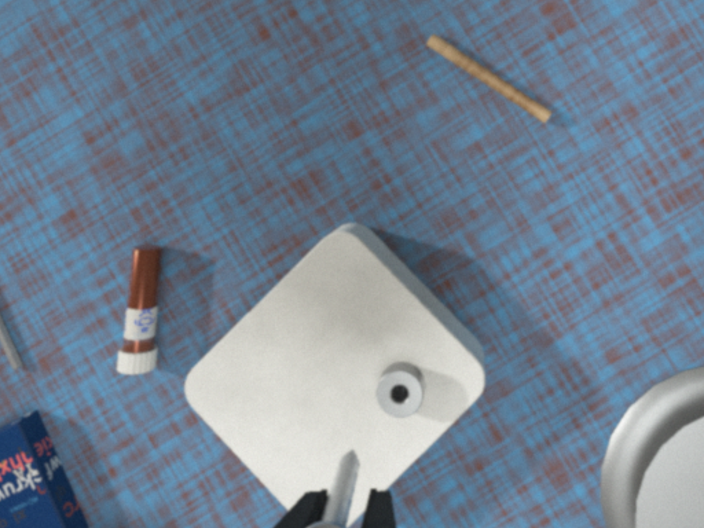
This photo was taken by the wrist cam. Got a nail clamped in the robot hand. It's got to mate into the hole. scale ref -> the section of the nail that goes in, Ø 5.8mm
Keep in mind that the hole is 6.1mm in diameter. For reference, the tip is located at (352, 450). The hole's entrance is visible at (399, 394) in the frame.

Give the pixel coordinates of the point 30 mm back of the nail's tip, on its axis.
(337, 510)

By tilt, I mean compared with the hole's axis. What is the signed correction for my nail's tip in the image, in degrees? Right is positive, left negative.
3°

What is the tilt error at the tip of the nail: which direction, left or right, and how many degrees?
Left, 3°

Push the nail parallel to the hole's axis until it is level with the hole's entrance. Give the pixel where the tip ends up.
(375, 390)

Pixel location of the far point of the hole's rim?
(396, 403)

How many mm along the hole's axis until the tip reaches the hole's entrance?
38.7 mm

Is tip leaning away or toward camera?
away

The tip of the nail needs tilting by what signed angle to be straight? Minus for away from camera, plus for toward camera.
+5°

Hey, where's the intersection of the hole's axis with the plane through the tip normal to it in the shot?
(382, 455)

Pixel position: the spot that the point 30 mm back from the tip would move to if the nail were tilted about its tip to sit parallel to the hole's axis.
(326, 519)
